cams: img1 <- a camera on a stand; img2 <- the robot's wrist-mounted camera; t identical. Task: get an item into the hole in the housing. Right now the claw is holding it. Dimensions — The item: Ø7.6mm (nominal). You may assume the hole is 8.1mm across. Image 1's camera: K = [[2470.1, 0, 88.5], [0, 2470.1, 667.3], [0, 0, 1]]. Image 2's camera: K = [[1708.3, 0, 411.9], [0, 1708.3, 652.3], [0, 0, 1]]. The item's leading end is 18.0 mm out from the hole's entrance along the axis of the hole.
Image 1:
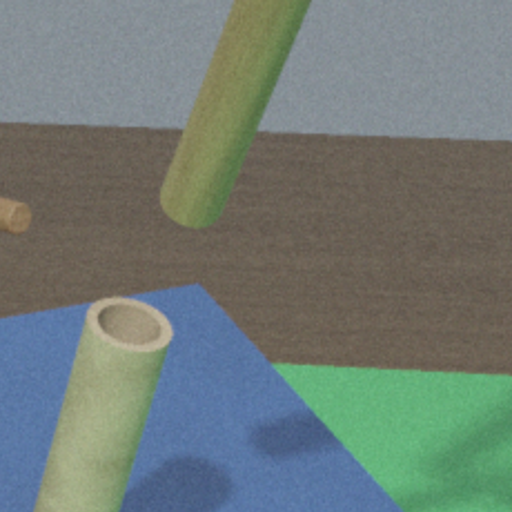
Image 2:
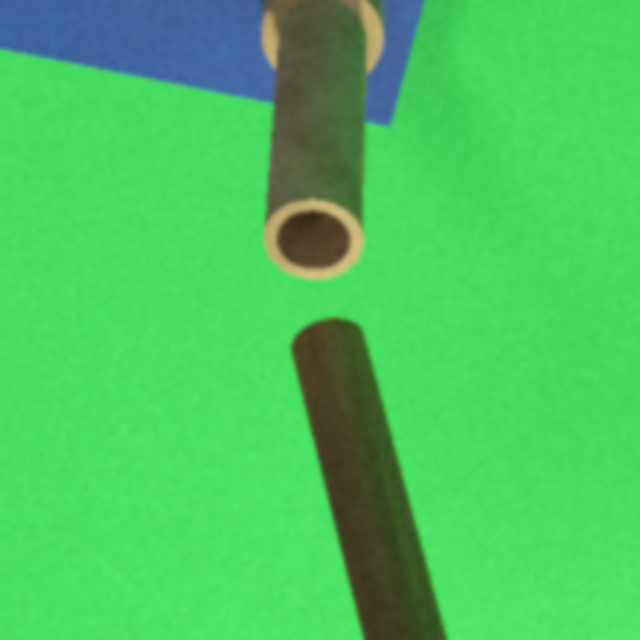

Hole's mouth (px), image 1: (129, 324)
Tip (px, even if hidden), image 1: (190, 204)
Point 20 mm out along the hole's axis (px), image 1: (168, 186)
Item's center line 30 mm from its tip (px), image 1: (260, 29)
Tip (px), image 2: (326, 337)
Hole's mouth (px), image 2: (313, 240)
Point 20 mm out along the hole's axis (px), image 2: (307, 369)
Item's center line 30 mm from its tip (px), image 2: (394, 599)
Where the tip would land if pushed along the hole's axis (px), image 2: (330, 222)
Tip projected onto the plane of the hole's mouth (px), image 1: (154, 327)
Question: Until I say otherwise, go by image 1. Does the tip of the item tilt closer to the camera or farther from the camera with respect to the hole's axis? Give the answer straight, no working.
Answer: Farther
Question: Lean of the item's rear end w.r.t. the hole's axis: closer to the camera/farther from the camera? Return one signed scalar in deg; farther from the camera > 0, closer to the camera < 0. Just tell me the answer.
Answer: -17.6
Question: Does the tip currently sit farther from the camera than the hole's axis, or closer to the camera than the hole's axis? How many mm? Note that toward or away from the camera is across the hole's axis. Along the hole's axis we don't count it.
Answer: Farther, 0.9 mm
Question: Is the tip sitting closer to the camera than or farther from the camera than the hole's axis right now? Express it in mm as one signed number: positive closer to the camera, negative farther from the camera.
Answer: -0.9
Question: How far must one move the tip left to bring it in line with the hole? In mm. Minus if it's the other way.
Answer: 3.0
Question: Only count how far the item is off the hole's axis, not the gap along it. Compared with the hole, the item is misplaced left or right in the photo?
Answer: Right
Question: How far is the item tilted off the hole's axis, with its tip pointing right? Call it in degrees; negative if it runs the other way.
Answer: -3.7
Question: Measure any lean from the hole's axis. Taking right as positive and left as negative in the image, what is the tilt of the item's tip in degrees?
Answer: -3.7°
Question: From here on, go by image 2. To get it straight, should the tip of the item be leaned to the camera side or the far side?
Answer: Lean it 11.5° to the far side.
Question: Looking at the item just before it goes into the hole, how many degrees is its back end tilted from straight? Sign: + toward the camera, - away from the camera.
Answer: -11.5°
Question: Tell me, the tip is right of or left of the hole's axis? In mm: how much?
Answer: Right, 1.7 mm
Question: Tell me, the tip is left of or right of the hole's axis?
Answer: Right
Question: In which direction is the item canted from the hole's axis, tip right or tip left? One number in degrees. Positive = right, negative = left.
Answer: -13.9
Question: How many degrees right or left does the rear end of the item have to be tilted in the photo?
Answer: 13.9° left.
